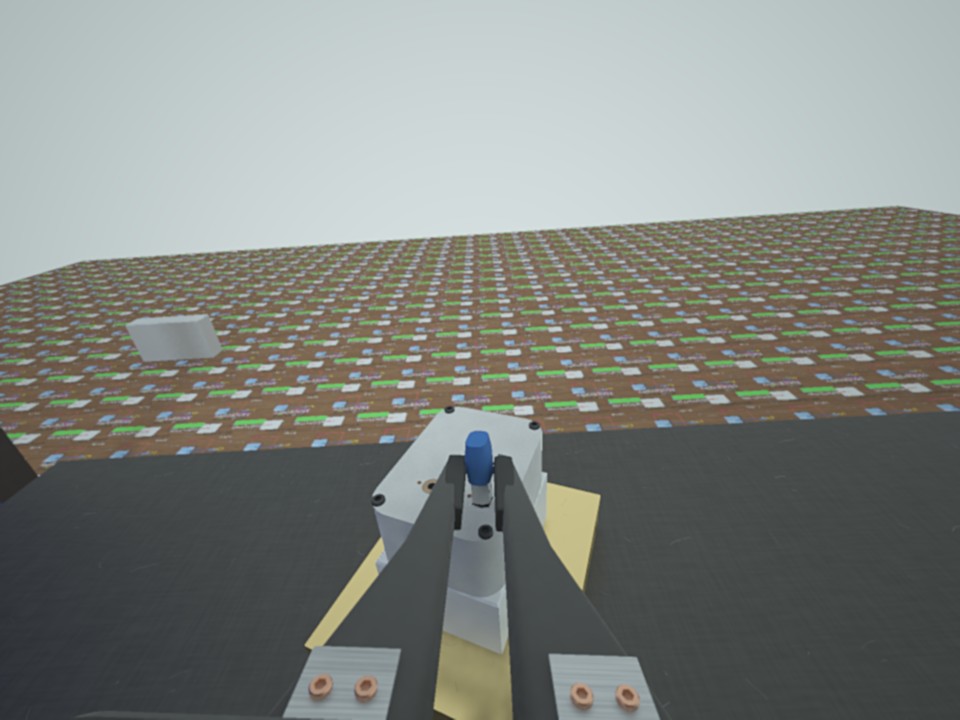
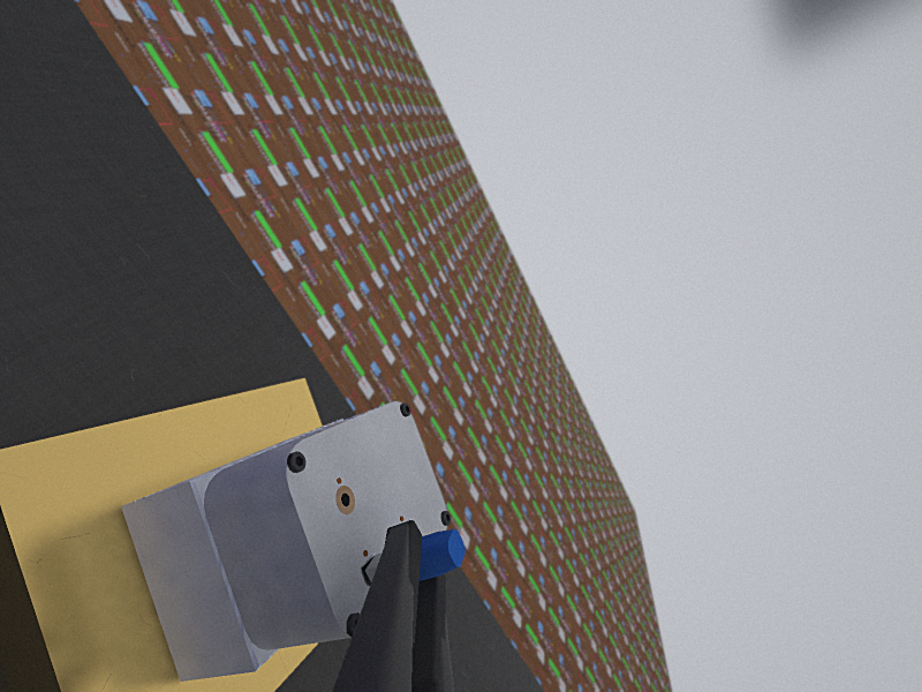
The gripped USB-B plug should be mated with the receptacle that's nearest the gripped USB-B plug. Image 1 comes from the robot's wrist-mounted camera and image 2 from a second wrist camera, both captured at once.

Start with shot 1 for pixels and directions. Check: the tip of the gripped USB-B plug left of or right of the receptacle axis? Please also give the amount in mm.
0 mm
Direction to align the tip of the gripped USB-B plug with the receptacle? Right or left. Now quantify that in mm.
0 mm
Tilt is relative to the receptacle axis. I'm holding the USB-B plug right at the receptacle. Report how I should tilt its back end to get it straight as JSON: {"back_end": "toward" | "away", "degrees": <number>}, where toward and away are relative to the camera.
{"back_end": "toward", "degrees": 4}
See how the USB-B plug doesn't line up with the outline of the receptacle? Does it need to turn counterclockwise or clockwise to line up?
clockwise
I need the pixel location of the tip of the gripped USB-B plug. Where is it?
(483, 498)
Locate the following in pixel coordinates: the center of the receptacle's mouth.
(483, 499)
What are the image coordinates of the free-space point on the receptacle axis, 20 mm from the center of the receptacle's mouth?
(480, 464)
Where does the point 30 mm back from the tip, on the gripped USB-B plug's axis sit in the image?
(477, 440)
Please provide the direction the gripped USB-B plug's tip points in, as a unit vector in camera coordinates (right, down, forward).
[0.08, 0.91, 0.40]
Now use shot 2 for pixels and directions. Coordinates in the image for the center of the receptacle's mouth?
(372, 572)
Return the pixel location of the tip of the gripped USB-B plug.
(374, 572)
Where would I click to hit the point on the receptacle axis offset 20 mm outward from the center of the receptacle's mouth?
(422, 561)
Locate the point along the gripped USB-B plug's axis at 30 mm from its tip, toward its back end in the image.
(453, 548)
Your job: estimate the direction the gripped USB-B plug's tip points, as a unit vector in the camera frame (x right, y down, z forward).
[-0.87, 0.39, 0.30]
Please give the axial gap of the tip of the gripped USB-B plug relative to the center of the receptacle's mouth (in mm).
1 mm
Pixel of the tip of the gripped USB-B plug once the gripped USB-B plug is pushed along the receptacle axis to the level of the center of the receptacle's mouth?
(372, 572)
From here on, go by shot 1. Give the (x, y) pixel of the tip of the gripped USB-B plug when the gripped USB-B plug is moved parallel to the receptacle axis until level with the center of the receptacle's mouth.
(483, 499)
